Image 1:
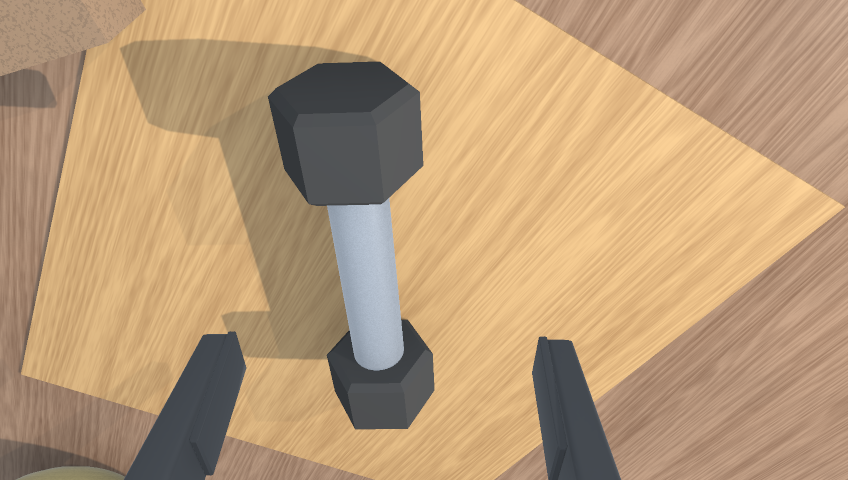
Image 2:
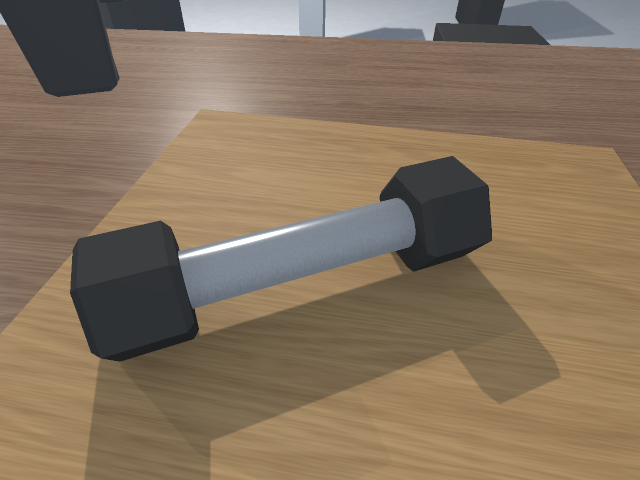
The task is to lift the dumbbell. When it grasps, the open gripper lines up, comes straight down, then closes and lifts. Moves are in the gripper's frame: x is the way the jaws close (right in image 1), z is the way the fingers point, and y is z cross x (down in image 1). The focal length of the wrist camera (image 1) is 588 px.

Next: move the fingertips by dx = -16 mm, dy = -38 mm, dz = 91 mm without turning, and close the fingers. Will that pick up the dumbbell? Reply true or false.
false

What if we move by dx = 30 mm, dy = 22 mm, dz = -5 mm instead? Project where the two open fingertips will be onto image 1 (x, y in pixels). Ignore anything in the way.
[364, 419] and [638, 424]

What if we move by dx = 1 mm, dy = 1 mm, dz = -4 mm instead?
[244, 364] and [542, 369]

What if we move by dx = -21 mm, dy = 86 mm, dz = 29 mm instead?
[249, 437] and [441, 440]

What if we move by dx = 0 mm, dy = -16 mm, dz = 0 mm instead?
[228, 302] and [543, 307]

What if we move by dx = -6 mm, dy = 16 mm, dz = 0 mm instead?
[229, 388] and [503, 393]

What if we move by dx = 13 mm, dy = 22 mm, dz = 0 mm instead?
[306, 401] and [574, 406]

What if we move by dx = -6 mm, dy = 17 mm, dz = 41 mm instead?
[265, 283] and [492, 286]

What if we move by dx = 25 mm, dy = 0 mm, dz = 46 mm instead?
[359, 235] and [596, 238]
